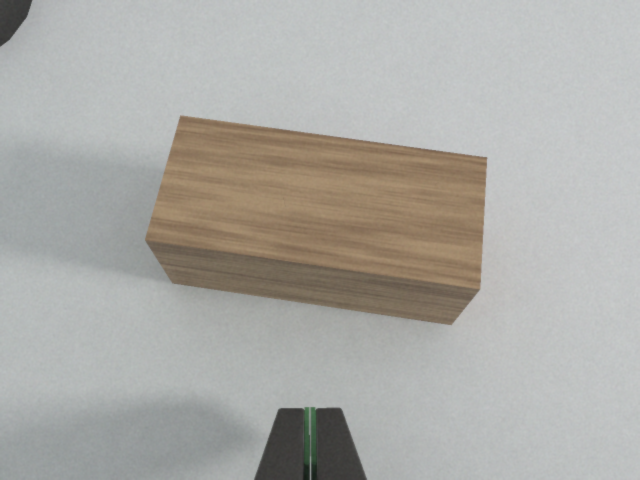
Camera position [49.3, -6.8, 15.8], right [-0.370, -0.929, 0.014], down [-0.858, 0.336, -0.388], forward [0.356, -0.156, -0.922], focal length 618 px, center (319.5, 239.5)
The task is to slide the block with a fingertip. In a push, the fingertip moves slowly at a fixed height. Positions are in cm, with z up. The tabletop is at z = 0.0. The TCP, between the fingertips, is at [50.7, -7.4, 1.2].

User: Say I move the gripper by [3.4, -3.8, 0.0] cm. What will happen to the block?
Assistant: It slides, and turns counterclockwise by about 30° (seen from above).

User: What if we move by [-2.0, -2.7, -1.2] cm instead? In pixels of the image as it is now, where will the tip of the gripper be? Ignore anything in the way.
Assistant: [445, 472]

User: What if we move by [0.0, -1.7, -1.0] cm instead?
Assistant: [373, 405]
